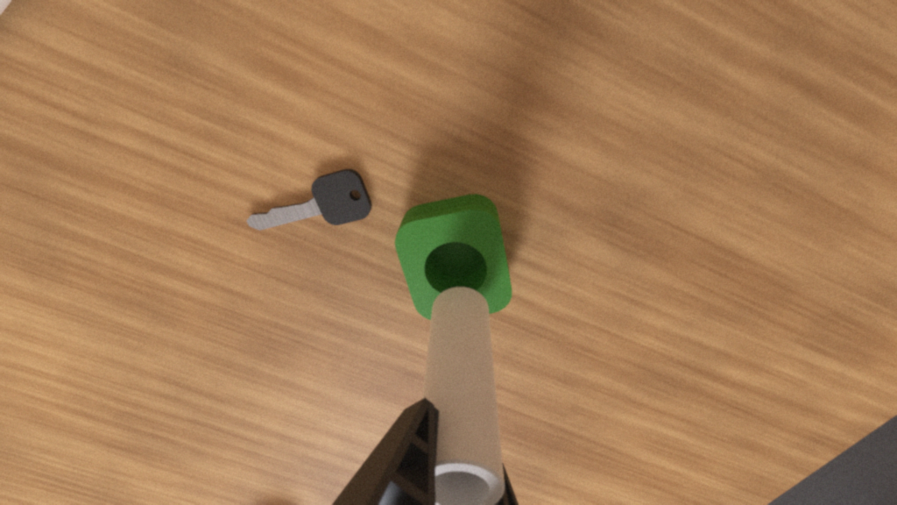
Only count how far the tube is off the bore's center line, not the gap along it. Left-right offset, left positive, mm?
-2 mm

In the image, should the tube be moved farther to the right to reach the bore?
No

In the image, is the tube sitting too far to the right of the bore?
Yes

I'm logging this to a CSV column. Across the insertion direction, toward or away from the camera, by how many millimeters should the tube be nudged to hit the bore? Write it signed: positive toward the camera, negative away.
11

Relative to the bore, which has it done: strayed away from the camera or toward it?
away
